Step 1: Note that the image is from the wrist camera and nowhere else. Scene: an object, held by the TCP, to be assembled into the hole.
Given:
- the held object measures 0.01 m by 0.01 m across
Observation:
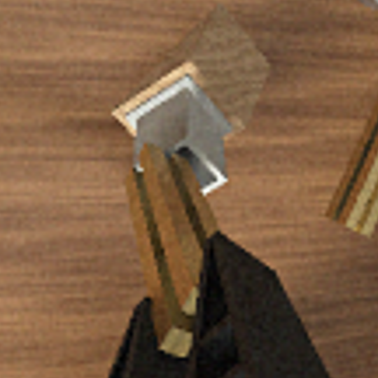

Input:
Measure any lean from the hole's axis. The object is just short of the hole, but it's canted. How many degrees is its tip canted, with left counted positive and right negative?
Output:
+6°
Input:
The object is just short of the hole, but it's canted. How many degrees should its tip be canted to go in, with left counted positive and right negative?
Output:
-6°
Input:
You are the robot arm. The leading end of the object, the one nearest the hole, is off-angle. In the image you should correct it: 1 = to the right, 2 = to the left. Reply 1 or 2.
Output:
1
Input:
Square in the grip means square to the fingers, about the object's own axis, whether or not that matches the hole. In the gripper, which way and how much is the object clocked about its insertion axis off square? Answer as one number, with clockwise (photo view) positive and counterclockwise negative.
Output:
-12°
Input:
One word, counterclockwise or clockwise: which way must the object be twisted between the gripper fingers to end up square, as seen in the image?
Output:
clockwise
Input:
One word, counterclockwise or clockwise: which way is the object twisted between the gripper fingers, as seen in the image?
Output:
counterclockwise
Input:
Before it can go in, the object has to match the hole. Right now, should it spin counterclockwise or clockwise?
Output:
clockwise
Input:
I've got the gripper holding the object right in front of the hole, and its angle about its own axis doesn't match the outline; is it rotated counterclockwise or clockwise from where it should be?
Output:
It's rotated 25° counterclockwise from where it should be.
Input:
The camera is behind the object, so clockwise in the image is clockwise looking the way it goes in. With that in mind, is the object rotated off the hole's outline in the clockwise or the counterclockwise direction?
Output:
It's rotated off in the counterclockwise direction.
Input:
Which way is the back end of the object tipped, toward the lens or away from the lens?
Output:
Toward the lens
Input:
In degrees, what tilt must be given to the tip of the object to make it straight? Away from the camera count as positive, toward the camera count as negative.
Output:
-18°
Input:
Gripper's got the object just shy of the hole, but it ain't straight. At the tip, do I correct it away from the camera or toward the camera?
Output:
Toward
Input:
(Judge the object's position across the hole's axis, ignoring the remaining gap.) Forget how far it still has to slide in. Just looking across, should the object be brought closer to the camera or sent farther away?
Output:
farther away
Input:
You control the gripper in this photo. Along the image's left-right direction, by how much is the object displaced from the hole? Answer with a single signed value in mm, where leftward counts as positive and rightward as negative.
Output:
+5.2 mm
